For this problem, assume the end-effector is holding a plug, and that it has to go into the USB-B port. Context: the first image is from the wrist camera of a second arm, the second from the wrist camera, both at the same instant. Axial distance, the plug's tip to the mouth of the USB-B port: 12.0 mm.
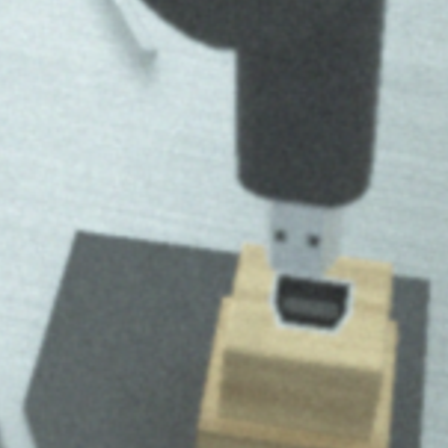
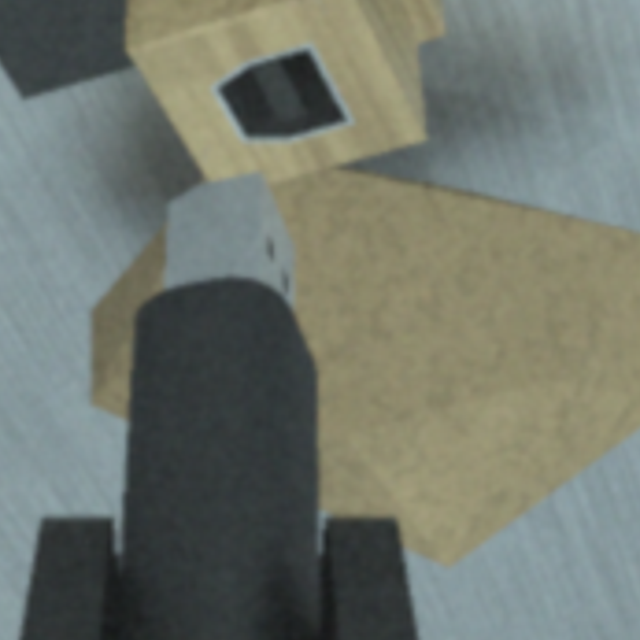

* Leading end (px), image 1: (301, 251)
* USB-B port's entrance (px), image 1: (311, 303)
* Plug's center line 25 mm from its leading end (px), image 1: (308, 74)
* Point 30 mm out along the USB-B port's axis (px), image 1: (339, 107)
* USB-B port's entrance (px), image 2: (279, 99)
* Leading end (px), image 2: (229, 216)
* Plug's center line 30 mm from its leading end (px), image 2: (221, 560)
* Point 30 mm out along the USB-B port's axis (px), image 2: (293, 423)
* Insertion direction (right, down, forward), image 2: [-0.01, -0.71, 0.70]
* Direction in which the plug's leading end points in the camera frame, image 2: [0.02, -0.67, 0.74]
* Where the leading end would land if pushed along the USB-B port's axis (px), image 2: (226, 96)
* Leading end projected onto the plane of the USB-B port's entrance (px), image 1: (292, 323)
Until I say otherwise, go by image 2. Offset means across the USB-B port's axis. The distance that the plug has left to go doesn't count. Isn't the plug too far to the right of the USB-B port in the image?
No
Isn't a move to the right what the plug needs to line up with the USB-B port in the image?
Yes
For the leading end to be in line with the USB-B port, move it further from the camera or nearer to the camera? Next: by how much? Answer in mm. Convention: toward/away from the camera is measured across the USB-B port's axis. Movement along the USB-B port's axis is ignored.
0 mm
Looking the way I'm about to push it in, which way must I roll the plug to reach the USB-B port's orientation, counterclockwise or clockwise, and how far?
Counterclockwise, 4°.
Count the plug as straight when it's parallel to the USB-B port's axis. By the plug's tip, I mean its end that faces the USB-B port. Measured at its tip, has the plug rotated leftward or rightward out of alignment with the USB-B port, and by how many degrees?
Rightward, 2°
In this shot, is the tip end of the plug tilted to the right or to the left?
It's tilted to the right.
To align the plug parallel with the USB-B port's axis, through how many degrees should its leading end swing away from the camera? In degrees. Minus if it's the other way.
-3
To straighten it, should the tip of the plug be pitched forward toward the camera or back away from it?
The tip should be pitched forward toward the camera.
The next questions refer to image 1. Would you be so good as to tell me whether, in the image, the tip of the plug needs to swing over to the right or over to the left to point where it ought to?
It needs to swing 4° over to the left.
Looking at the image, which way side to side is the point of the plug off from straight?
Right
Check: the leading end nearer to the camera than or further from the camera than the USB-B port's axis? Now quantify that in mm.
Nearer, 4 mm
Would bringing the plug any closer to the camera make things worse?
Yes
